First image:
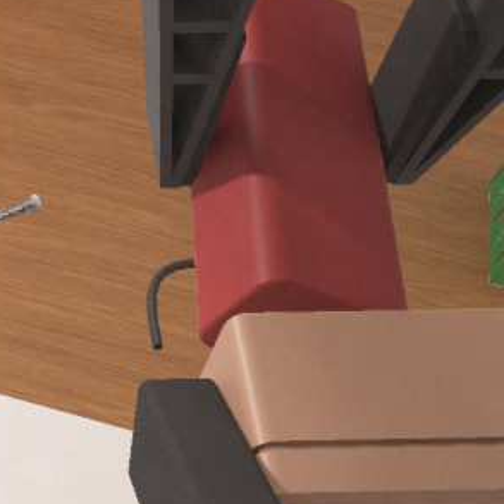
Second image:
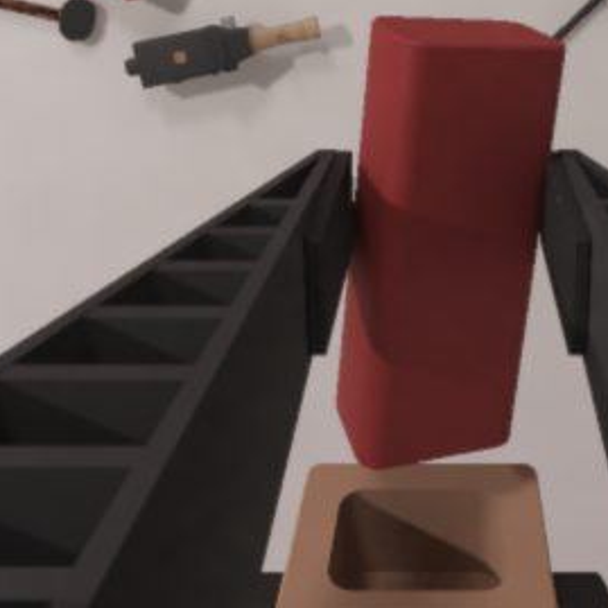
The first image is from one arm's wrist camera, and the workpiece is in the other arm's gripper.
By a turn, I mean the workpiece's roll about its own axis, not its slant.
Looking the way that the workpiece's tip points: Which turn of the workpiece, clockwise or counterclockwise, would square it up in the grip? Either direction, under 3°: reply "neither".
clockwise

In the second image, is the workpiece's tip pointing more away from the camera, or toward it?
away
